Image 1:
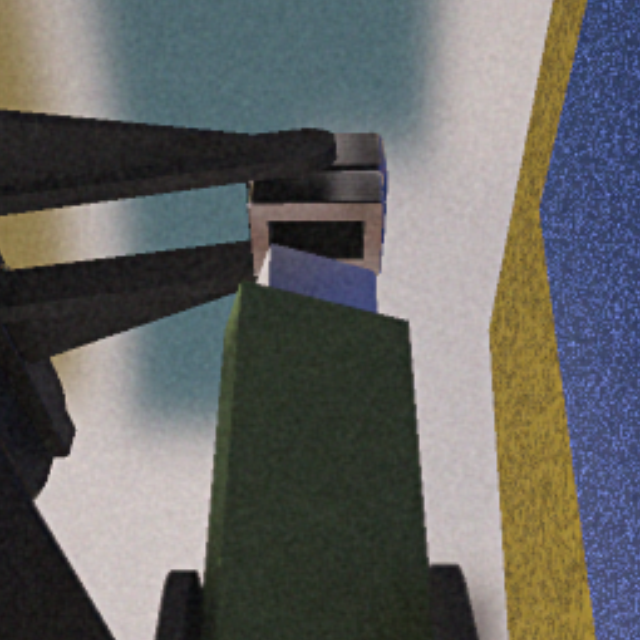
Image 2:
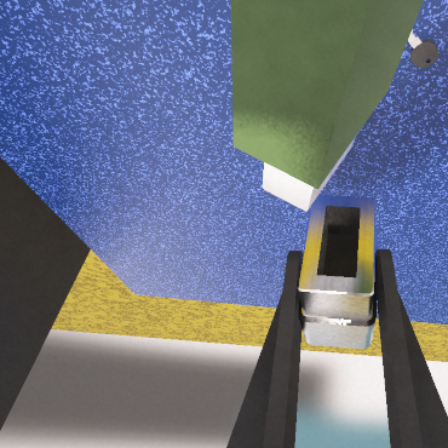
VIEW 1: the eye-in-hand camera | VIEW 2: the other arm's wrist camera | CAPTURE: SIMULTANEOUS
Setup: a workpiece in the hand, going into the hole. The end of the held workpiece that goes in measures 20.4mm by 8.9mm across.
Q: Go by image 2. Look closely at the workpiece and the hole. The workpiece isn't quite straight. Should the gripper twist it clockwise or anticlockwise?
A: anticlockwise

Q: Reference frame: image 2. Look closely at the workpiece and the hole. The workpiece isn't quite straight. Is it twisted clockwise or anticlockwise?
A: clockwise

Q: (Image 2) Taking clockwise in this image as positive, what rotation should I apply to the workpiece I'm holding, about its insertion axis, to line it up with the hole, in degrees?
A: -20°

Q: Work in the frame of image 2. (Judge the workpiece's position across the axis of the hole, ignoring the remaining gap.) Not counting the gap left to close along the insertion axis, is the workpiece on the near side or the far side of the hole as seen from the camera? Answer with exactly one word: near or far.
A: far

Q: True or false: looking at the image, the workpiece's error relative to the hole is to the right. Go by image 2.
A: False

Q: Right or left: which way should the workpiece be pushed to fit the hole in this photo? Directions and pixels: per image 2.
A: It should be pushed to the right.

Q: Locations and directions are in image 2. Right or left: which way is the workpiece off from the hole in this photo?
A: It's off to the left.

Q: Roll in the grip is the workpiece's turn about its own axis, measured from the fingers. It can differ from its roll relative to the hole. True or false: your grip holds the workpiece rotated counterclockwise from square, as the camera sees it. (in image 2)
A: False

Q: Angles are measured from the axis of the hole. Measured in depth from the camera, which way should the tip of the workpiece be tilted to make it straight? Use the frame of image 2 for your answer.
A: Toward the camera

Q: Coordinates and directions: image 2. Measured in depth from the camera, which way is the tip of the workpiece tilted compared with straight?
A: Away from the camera

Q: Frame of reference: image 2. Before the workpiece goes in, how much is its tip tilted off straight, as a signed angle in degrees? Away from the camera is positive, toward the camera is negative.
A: +2°

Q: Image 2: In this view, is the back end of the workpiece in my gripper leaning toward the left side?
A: No

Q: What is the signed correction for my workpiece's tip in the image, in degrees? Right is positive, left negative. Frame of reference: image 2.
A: 14°
